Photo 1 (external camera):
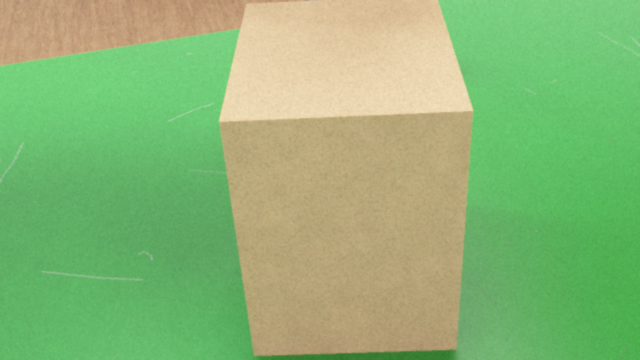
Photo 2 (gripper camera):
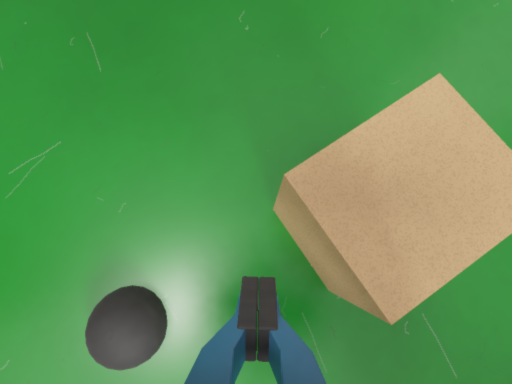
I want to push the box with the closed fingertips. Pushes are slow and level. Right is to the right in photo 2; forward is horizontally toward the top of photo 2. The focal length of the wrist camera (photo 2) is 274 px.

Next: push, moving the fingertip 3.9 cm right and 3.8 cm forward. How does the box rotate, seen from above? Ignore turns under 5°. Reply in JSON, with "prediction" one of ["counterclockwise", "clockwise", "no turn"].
{"prediction": "clockwise"}
